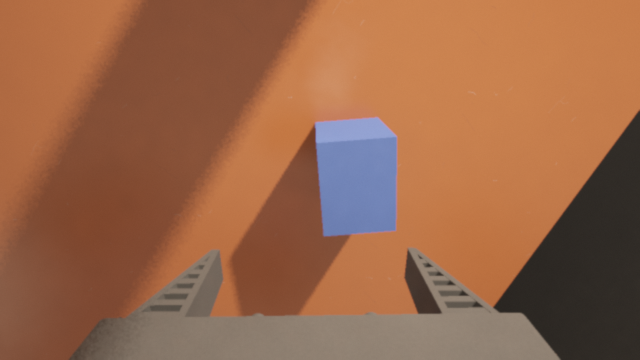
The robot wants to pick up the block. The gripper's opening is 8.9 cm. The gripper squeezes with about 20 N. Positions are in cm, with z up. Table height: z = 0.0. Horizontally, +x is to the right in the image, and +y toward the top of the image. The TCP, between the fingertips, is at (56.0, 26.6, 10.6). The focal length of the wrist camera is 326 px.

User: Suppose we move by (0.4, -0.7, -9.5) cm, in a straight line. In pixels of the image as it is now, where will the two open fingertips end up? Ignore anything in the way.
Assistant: (260, 197) and (377, 196)

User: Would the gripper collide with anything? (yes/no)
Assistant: yes

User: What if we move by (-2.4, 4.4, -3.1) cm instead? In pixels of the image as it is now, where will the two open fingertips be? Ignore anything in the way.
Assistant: (181, 158) and (352, 158)

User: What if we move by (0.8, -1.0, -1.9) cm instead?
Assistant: (247, 258) and (409, 257)

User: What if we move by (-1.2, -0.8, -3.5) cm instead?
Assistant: (218, 241) and (368, 239)

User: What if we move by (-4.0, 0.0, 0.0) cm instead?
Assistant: (137, 265) and (323, 263)

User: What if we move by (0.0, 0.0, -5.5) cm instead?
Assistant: (244, 212) and (383, 211)

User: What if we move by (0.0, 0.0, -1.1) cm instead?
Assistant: (227, 252) and (400, 250)

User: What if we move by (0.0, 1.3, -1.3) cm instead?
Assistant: (225, 227) and (401, 226)

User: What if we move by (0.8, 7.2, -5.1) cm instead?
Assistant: (246, 97) and (408, 97)
